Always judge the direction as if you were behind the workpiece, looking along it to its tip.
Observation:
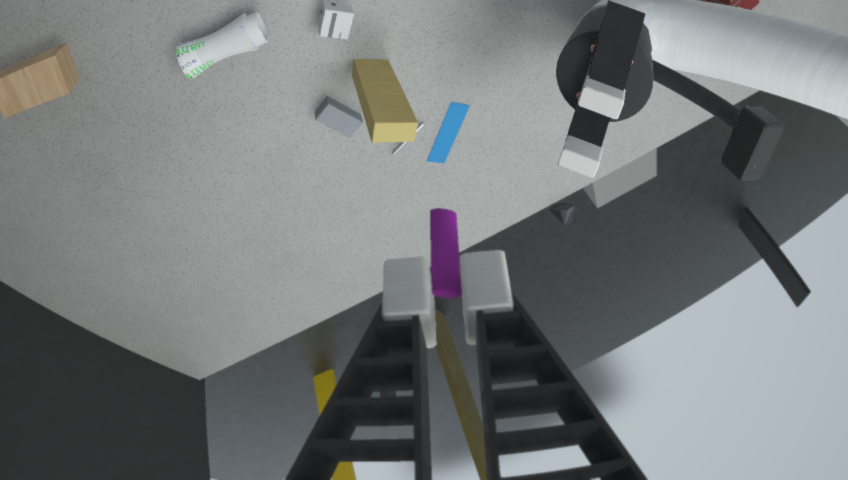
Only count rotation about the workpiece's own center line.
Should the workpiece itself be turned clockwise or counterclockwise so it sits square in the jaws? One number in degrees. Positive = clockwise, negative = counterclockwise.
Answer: -18
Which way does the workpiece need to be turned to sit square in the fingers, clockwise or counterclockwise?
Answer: counterclockwise
